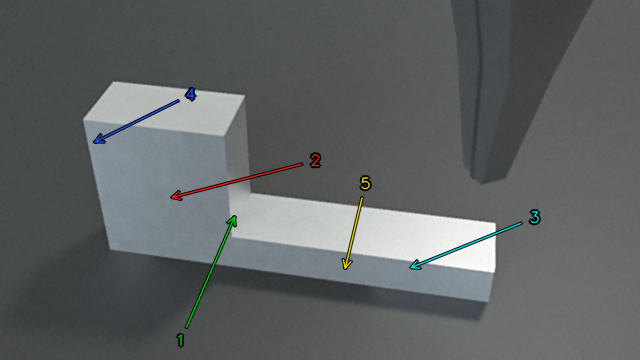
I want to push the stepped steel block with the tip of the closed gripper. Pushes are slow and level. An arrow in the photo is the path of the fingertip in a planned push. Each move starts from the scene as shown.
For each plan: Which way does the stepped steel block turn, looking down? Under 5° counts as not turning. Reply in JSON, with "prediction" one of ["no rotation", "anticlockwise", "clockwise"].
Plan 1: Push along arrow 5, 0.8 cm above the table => {"prediction": "clockwise"}
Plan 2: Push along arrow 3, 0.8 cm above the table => {"prediction": "clockwise"}
